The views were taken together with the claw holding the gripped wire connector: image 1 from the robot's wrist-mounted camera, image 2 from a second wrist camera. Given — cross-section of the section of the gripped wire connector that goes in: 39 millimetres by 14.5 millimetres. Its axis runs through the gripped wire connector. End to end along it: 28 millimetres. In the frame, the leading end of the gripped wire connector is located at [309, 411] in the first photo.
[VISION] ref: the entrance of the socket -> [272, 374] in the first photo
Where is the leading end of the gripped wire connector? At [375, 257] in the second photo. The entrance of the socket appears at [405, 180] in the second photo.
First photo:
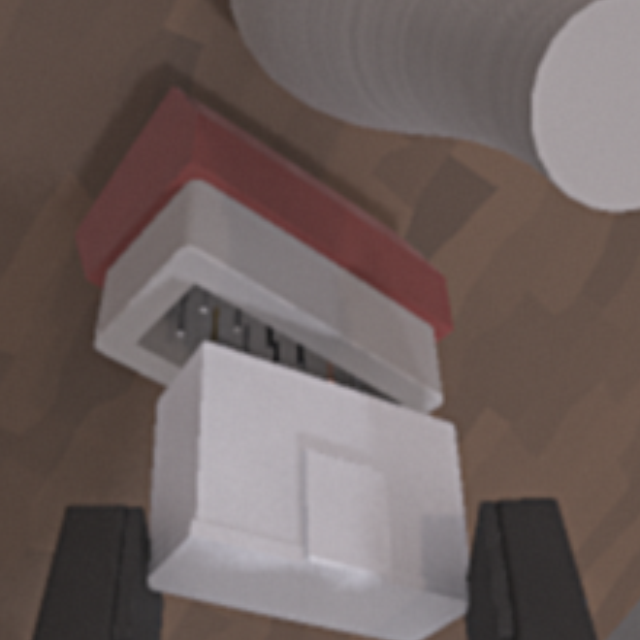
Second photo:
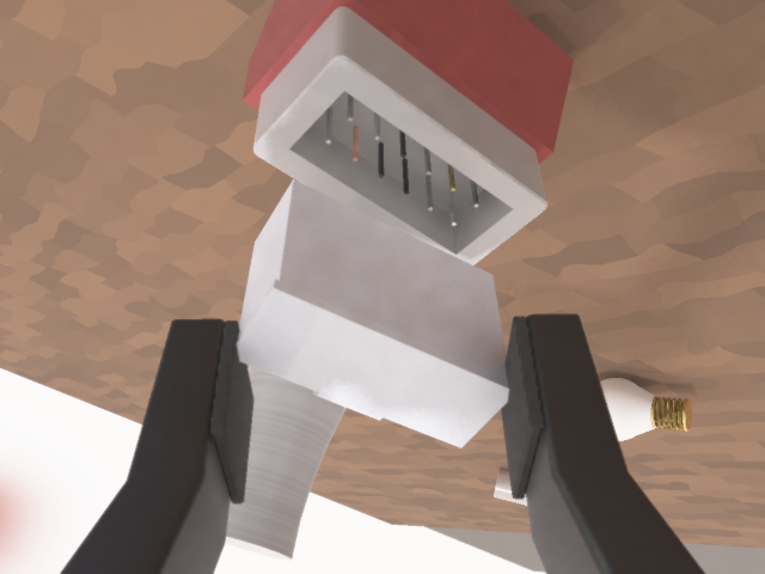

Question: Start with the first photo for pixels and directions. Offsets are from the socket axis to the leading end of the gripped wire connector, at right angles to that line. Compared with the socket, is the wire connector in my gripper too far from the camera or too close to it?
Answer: It's too close to the camera.

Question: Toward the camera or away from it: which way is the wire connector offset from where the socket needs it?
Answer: Toward

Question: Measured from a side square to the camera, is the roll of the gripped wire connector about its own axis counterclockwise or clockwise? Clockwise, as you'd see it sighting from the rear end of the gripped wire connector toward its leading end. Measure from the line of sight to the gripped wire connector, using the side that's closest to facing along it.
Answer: Clockwise

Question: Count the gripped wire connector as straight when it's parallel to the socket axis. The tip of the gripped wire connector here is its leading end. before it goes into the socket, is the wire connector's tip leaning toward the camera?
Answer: yes

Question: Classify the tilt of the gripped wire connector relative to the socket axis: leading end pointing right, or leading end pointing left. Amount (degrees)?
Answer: 1 degree left

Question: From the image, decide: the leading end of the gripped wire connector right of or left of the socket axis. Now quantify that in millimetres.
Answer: 5.2 mm right

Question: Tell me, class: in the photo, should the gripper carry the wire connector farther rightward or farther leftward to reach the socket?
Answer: It should carry it farther leftward.

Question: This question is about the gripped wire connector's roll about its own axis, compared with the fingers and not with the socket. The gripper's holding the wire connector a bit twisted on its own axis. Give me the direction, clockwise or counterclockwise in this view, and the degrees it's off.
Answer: Clockwise, 31°

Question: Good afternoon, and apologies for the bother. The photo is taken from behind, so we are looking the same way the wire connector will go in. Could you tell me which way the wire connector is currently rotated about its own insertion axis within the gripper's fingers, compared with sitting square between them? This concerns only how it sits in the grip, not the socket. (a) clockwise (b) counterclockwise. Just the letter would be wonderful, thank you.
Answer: a

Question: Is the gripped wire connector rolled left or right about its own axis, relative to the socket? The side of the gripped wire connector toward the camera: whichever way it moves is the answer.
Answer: Left

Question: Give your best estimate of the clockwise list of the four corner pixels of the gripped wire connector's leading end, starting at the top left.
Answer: [204, 339], [453, 423], [396, 470], [158, 399]

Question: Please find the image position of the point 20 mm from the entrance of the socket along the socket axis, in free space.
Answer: [271, 478]

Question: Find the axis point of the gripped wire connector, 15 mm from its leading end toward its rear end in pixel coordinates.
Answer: [311, 505]

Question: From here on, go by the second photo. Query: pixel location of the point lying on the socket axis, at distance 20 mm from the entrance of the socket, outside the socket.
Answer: [409, 259]

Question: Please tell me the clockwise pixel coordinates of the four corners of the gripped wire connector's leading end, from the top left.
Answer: [293, 178], [492, 273], [447, 326], [255, 240]

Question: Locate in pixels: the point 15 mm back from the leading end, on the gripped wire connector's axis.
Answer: [375, 315]

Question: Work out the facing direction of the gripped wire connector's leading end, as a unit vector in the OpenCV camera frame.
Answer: [0.00, -0.64, 0.77]

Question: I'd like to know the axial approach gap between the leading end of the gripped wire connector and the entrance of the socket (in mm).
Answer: 13.1

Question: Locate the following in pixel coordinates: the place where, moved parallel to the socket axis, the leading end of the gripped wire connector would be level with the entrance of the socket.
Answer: [375, 207]

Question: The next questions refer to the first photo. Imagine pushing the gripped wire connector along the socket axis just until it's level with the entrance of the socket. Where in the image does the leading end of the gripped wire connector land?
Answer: [308, 344]
